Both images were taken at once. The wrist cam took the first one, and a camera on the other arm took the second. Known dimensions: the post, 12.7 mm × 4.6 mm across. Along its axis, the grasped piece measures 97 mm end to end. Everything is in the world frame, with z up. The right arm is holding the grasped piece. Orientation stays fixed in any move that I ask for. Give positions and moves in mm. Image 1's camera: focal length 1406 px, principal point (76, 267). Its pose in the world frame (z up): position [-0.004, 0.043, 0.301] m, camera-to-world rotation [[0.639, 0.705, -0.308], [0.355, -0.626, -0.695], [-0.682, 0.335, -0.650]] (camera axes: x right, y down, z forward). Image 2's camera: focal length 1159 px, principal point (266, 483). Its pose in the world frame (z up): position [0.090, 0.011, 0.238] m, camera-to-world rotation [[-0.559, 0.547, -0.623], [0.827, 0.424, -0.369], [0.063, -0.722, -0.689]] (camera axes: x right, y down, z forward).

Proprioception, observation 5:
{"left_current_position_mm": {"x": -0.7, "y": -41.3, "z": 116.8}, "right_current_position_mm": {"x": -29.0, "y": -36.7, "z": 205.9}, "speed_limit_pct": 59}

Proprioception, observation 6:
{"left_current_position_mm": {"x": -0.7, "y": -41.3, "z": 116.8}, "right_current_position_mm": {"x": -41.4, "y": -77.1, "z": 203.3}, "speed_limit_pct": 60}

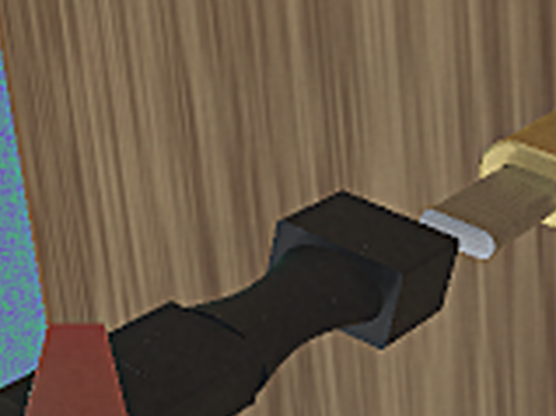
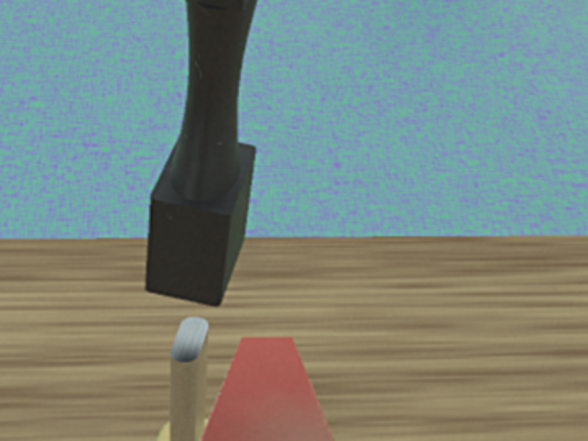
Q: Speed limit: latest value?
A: 60%

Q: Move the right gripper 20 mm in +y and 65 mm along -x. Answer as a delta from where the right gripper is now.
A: {"x": -65.0, "y": 20.0, "z": 0.0}
